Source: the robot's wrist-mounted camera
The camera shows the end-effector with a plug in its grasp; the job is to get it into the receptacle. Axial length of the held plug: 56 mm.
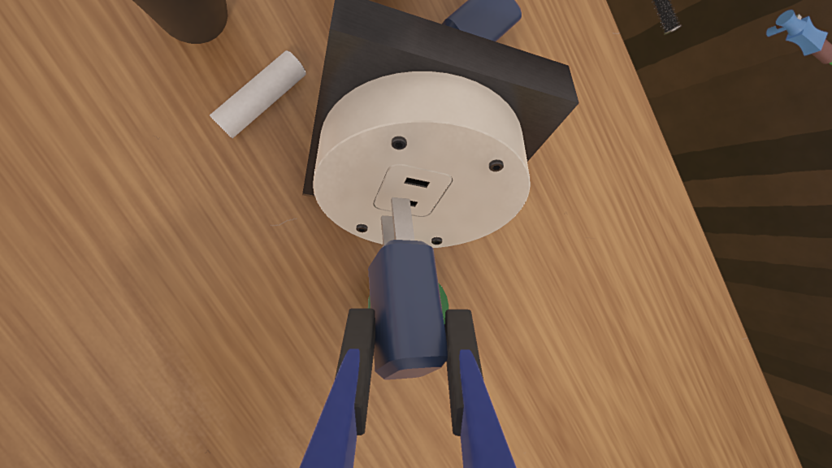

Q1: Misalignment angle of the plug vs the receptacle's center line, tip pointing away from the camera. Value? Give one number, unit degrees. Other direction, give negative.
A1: -4
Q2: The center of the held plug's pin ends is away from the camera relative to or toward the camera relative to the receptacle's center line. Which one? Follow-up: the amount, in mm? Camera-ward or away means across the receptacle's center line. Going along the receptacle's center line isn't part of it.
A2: 1 mm away
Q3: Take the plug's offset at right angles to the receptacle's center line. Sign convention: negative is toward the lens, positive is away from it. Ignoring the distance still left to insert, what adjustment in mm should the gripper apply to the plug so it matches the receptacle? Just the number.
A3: -1
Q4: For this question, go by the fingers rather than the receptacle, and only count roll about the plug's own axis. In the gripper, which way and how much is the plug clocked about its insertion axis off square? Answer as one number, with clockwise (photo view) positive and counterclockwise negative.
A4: 19°
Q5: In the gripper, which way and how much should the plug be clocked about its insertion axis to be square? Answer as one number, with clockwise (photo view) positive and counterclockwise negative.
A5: -19°
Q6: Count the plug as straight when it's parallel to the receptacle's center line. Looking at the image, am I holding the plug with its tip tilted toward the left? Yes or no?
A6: Yes
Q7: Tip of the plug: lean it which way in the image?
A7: Right
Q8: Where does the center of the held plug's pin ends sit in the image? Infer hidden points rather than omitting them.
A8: (394, 207)
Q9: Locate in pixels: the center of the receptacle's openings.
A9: (411, 192)
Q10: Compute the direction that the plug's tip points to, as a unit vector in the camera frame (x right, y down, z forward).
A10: [-0.11, -0.89, 0.44]
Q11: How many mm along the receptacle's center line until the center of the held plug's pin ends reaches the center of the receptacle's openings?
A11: 6 mm
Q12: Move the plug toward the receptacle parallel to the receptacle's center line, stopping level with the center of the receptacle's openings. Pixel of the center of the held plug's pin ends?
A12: (395, 194)
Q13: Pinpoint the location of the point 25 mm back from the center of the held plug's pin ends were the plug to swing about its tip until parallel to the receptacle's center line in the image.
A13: (392, 272)
